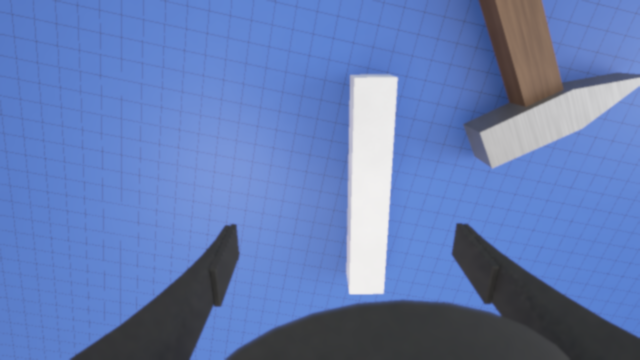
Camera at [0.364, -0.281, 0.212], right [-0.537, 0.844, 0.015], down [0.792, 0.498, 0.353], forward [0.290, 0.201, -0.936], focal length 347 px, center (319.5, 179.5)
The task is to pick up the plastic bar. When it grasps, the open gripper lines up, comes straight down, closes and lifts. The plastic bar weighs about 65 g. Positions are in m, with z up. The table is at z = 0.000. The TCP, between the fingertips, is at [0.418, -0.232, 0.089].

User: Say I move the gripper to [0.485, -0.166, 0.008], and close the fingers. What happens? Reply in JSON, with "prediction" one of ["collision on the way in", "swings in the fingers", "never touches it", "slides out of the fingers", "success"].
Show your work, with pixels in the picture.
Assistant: Open fingertips: [299, 294] and [421, 293]
Their height above the table: 0.008 m
Way in: clear.
Between the pads: nothing. They close 0.004 m to the side of it.
Answer: {"prediction": "never touches it"}
